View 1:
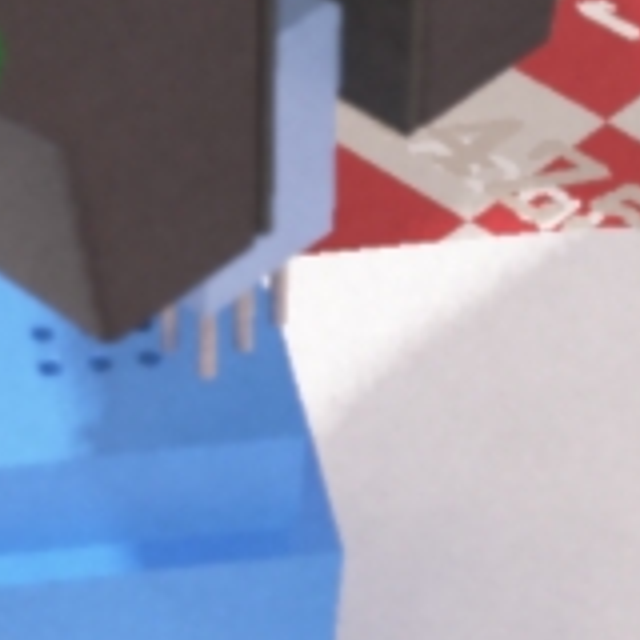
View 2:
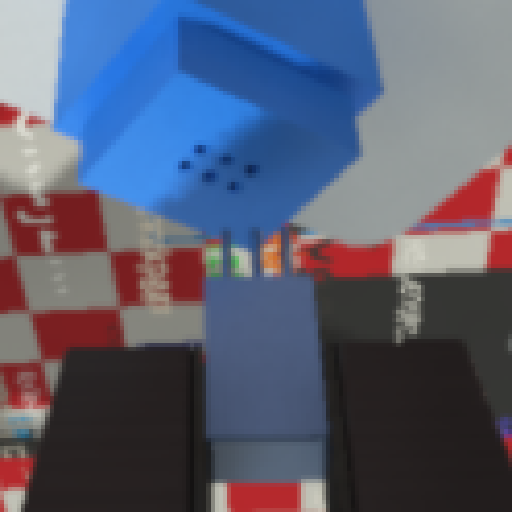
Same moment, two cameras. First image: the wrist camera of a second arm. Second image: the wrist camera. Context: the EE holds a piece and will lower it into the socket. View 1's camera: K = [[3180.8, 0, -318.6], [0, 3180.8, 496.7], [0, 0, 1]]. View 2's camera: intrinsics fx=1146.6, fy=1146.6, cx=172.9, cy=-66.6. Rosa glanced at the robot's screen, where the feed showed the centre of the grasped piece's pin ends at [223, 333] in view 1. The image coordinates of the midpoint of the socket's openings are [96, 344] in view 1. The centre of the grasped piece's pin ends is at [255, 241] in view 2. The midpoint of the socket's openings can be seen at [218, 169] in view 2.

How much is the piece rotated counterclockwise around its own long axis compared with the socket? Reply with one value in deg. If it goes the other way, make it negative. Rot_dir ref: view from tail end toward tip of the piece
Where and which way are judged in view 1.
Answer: 36

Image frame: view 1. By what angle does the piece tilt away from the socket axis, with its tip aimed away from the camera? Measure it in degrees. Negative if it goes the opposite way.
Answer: -1

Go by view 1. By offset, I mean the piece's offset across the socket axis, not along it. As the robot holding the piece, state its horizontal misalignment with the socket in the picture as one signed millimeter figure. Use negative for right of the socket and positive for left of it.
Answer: -6 mm

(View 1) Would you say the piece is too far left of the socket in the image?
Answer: No

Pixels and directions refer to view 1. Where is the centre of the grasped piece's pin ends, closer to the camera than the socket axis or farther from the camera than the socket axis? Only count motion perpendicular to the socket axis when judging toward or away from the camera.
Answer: Closer

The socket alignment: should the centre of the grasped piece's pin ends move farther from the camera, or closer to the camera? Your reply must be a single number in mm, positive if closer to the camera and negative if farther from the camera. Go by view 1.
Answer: -2
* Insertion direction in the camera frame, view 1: [0.08, 0.68, 0.73]
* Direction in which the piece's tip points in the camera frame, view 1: [0.12, 0.69, 0.71]
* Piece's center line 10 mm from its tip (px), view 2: [261, 343]
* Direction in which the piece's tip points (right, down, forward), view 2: [0.01, -0.59, 0.81]
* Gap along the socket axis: 3 mm
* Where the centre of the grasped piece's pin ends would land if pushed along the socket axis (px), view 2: [253, 213]
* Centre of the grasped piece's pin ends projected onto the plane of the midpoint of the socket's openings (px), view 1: [221, 376]

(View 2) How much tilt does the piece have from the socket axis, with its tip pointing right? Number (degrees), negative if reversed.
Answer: 1
